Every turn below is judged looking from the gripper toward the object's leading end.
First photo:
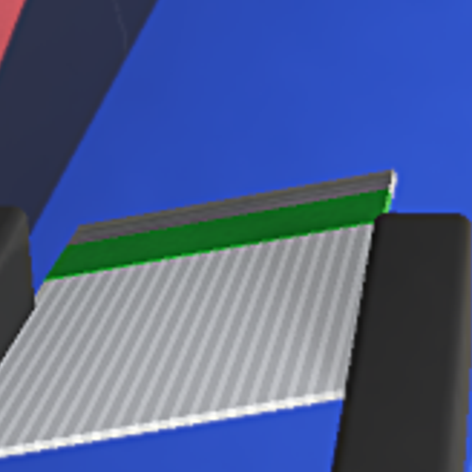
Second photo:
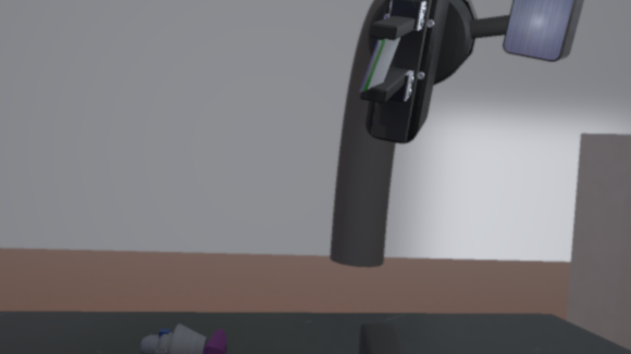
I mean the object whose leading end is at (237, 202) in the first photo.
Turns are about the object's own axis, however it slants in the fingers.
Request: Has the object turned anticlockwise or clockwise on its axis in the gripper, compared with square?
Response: anticlockwise
